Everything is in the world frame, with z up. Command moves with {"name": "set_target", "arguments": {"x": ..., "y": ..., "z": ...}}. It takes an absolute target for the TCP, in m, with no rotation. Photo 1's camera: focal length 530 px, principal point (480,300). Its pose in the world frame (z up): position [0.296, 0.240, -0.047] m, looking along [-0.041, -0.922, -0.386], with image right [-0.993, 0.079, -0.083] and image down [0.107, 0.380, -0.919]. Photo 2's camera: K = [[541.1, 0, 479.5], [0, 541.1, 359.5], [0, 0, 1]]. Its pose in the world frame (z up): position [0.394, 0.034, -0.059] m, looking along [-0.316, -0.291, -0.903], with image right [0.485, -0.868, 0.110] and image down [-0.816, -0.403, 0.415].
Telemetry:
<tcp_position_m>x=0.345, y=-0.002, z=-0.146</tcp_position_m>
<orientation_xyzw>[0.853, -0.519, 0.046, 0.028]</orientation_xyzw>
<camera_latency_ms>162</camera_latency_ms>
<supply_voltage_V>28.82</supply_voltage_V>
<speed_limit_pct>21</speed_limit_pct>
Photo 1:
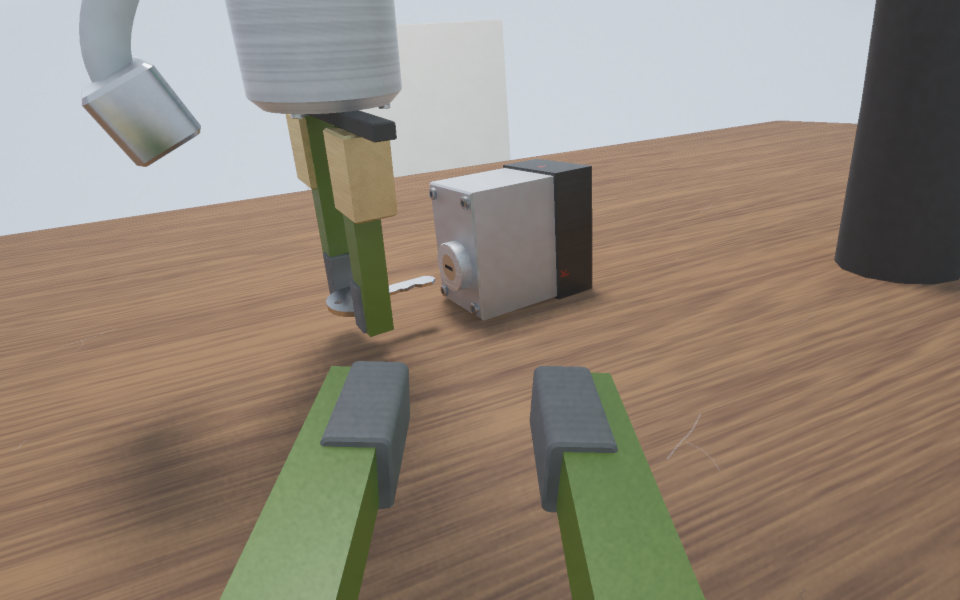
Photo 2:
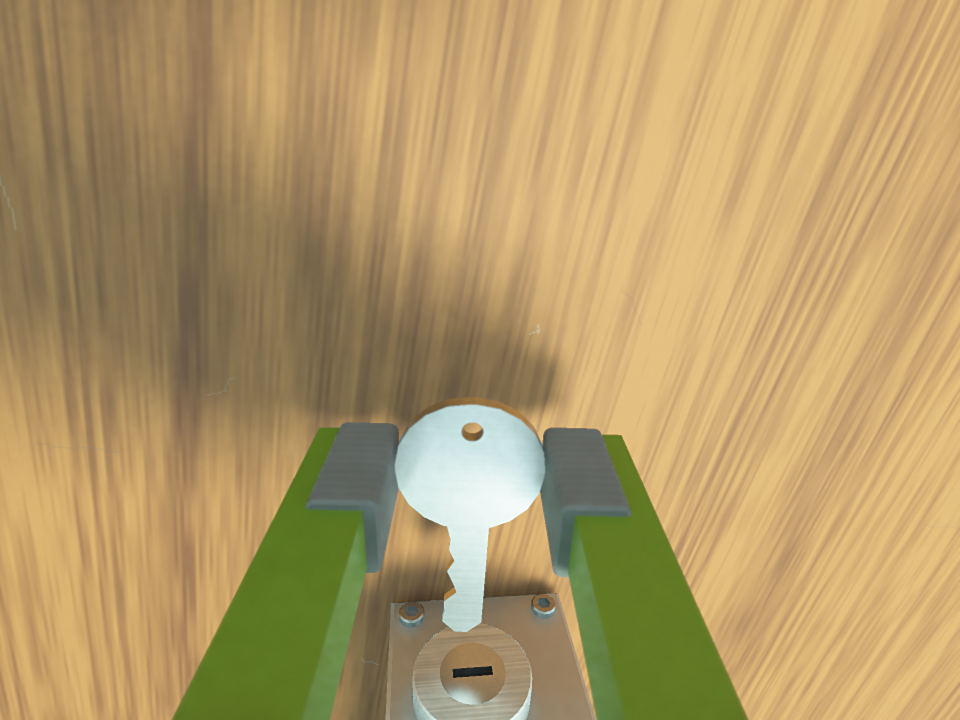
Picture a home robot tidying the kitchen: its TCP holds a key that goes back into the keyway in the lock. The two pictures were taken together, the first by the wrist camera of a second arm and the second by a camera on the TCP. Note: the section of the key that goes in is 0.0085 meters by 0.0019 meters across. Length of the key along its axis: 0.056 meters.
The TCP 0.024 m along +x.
{"name": "set_target", "arguments": {"x": 0.369, "y": -0.002, "z": -0.146}}
